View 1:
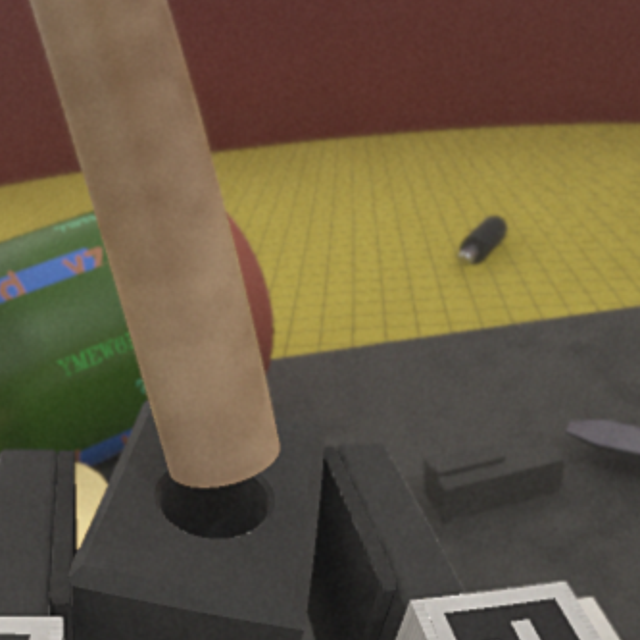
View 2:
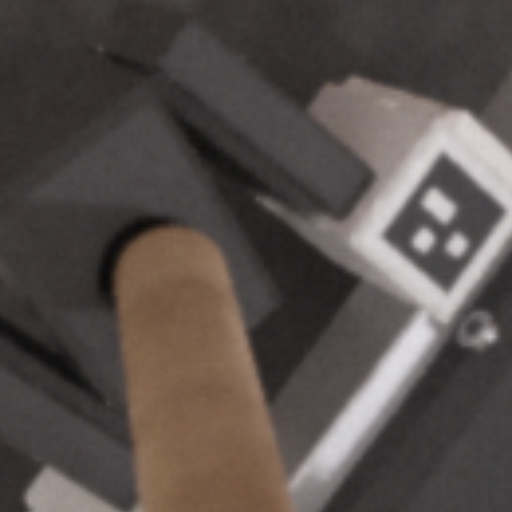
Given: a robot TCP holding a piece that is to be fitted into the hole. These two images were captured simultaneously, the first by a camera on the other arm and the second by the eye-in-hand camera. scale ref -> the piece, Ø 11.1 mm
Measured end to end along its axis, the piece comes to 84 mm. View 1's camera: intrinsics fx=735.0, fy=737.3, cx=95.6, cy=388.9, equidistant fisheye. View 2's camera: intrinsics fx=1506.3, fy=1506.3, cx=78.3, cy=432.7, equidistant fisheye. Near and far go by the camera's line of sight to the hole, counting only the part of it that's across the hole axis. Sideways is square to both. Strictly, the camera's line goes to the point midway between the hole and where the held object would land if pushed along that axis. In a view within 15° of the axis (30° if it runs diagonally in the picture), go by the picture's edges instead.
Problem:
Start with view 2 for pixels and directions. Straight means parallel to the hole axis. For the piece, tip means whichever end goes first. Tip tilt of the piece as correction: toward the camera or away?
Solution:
As correction, the tip should be tilted 13° toward the camera.

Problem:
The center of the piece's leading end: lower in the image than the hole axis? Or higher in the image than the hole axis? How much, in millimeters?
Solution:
Higher, 0.6 mm
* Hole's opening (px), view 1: (214, 495)
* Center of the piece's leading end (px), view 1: (224, 457)
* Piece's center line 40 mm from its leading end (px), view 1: (110, 39)
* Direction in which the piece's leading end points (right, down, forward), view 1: [0.28, 0.90, 0.33]
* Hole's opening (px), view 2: (151, 271)
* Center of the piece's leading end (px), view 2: (171, 279)
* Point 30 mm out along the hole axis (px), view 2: (290, 381)
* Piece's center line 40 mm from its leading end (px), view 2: (211, 485)
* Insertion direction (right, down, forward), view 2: [-0.35, -0.40, 0.85]
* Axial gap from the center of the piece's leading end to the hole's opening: 4.7 mm
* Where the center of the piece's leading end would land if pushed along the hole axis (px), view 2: (152, 265)
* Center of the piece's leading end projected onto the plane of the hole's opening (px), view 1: (220, 493)

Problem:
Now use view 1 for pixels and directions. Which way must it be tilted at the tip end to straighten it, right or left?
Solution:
left
